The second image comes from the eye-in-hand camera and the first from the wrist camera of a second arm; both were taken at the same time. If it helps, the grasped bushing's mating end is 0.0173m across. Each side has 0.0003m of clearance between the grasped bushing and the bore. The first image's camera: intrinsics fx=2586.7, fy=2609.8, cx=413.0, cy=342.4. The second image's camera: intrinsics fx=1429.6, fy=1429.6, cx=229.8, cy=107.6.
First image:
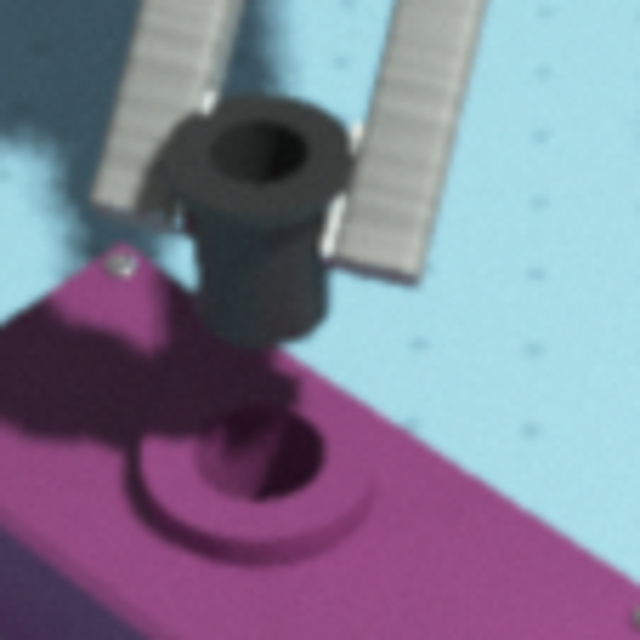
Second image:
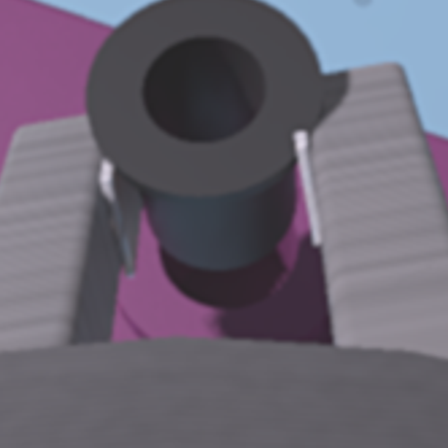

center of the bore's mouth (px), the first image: [259, 452]
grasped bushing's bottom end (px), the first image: [264, 302]
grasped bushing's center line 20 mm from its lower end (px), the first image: [260, 179]
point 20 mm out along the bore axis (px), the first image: [255, 340]
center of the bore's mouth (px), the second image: [227, 243]
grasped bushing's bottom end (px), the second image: [220, 198]
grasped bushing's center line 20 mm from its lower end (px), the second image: [207, 110]
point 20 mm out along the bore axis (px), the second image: [217, 172]
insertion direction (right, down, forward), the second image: [0.06, 0.49, 0.87]
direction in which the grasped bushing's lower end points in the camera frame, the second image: [0.06, 0.50, 0.87]
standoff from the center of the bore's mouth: 22.4 mm
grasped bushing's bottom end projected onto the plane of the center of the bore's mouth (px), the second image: [232, 276]
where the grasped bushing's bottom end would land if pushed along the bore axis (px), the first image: [267, 429]

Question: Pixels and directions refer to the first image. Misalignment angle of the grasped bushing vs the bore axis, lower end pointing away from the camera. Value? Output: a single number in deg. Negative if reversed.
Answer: 0

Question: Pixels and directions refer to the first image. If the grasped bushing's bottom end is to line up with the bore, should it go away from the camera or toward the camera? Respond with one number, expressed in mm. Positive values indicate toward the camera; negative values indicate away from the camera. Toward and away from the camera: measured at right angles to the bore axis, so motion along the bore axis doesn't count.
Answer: 4.3

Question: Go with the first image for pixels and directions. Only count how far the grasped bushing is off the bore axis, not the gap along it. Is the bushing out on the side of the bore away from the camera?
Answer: Yes

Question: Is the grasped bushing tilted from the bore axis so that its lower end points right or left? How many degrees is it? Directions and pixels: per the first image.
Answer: 0°

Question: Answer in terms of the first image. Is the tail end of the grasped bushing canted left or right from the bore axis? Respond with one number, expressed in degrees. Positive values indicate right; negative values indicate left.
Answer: 0

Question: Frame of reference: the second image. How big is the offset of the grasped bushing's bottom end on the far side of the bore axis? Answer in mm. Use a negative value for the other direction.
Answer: -4.5
